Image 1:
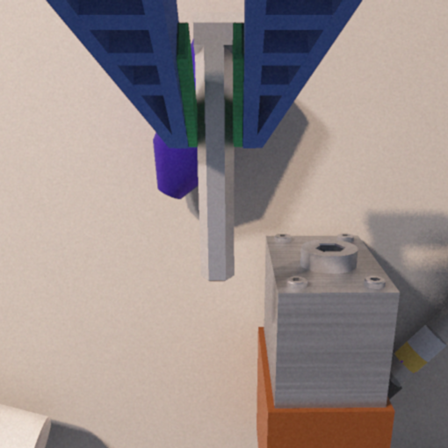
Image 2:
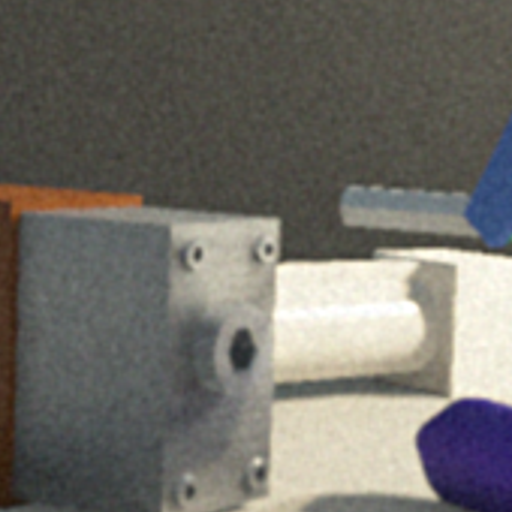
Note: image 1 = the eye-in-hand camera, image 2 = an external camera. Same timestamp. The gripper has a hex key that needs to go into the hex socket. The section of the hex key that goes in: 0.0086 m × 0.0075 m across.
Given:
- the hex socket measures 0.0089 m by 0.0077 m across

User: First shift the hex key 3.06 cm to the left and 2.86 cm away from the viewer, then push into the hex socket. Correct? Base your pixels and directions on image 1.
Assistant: Not yet. That move goes the wrong way. Shift the hex key 3.06 cm to the right and 2.86 cm away from the viewer. Then guide it straight in.
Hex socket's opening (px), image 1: (329, 247)
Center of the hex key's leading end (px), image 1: (217, 277)
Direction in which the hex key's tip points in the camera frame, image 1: [0.00, 0.91, 0.40]
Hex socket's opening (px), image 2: (243, 350)
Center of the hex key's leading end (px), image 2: (349, 205)
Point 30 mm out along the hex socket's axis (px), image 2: (380, 367)
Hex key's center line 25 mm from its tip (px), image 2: (457, 214)
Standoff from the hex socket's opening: 0.02 cm
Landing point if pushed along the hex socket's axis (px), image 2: (348, 205)
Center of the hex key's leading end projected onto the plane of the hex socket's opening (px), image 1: (217, 277)
